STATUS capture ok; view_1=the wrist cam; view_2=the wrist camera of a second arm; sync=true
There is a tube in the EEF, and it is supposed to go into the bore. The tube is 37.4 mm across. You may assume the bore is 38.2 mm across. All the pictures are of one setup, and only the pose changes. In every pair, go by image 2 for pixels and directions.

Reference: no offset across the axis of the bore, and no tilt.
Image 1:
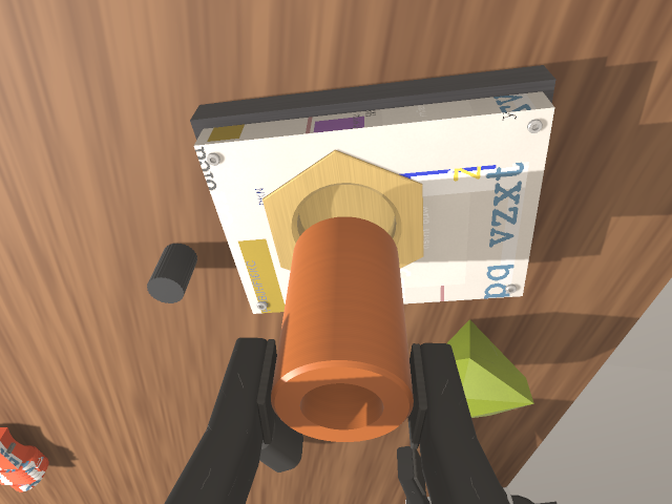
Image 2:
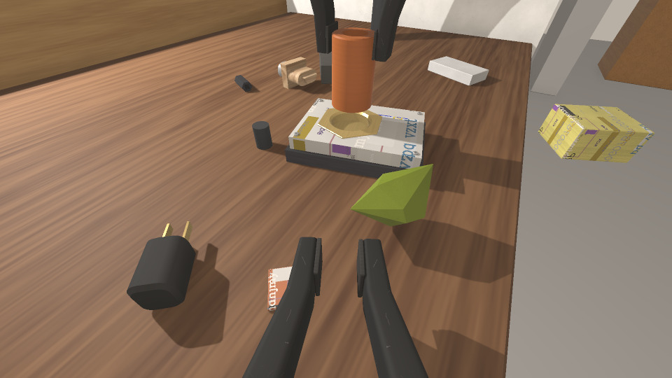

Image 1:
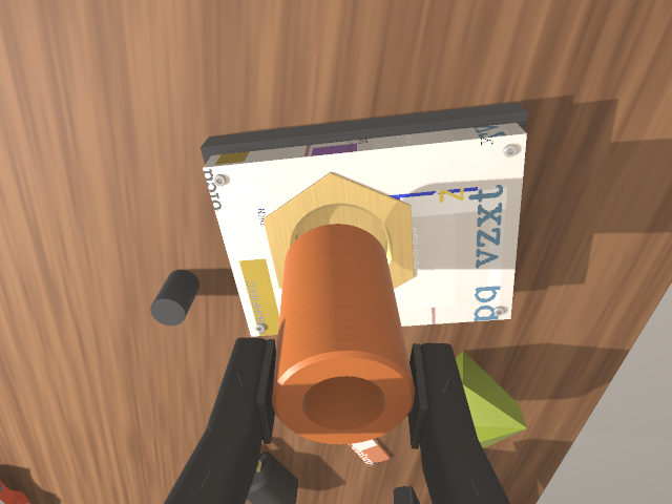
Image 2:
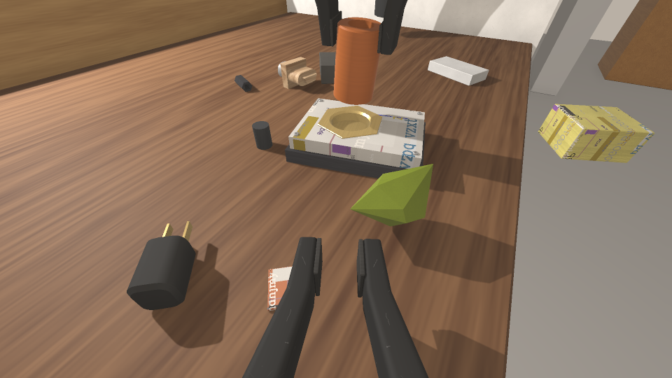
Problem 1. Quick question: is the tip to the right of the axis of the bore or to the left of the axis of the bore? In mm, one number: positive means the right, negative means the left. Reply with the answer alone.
1

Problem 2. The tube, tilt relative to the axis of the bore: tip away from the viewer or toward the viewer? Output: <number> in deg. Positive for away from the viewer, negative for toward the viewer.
4
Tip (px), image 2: [353, 94]
